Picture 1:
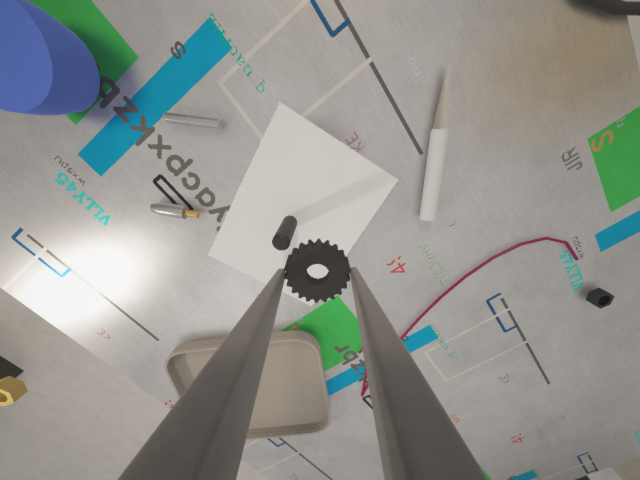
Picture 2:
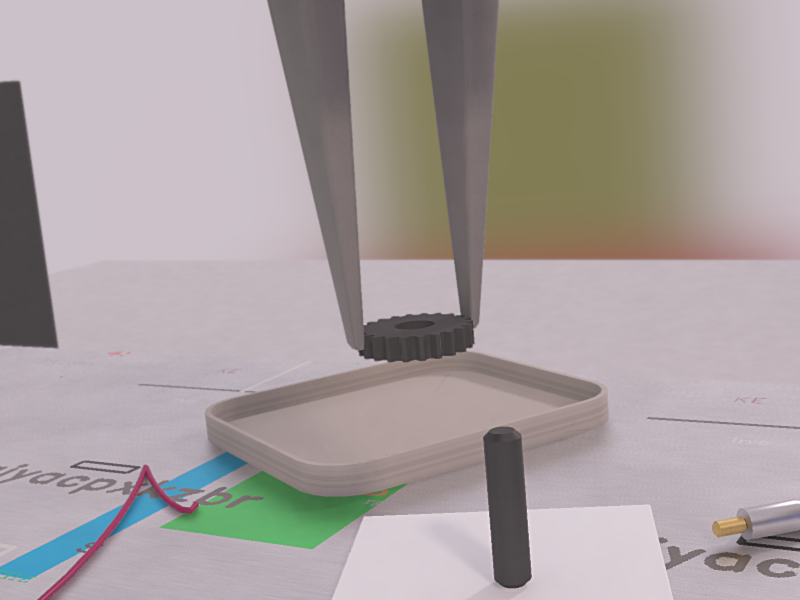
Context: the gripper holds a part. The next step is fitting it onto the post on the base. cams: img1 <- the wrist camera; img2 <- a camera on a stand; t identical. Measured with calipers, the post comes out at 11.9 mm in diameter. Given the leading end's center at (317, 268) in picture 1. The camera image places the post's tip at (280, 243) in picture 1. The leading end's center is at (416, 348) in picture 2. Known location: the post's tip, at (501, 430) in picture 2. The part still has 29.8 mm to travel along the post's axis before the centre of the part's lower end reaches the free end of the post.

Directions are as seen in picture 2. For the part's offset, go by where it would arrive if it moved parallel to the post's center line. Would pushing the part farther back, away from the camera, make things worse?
No

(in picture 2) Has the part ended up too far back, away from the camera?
No

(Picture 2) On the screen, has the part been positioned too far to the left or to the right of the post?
It has been positioned too far to the left.

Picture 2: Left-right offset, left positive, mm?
23.7 mm
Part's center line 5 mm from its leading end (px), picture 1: (317, 272)
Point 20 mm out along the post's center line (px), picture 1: (275, 255)
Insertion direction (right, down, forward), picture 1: [-0.01, -0.36, 0.93]
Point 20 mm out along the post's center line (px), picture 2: (497, 367)
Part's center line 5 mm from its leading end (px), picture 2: (415, 331)
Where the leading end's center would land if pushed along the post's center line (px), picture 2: (424, 443)
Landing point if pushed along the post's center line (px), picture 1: (318, 247)
